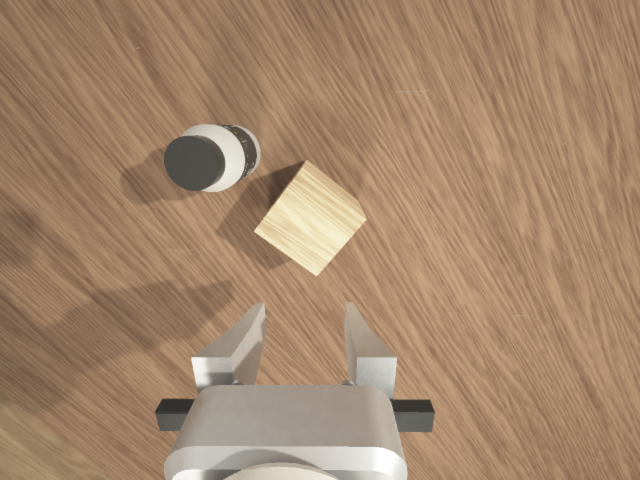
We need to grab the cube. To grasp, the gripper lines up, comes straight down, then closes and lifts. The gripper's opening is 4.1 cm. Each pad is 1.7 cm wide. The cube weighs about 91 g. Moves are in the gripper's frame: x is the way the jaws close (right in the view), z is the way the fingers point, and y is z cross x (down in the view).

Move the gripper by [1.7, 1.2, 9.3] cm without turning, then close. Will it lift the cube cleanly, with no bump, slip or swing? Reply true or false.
false
